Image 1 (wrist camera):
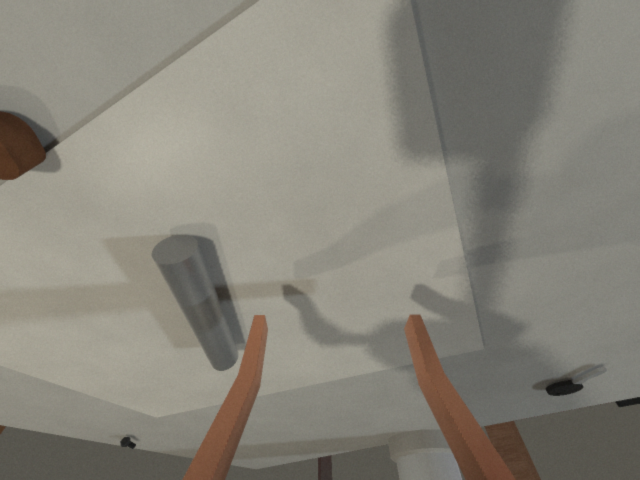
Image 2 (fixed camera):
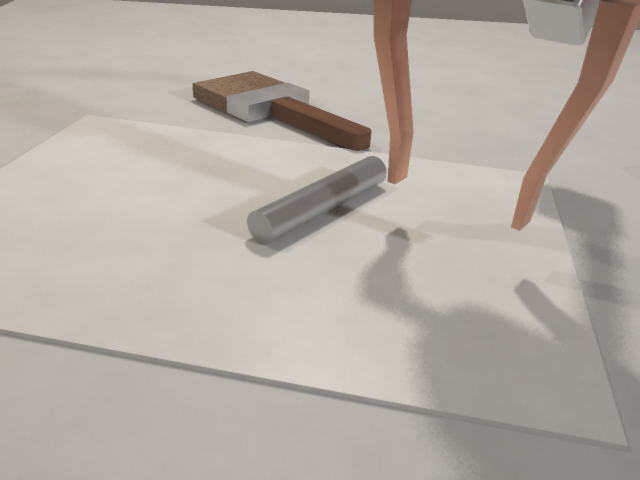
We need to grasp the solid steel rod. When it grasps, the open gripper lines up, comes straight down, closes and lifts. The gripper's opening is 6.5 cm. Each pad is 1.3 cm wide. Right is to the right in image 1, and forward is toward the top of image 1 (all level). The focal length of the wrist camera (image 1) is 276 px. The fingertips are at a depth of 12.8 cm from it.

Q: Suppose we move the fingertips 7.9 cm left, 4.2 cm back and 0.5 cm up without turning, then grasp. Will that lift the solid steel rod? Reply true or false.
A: false
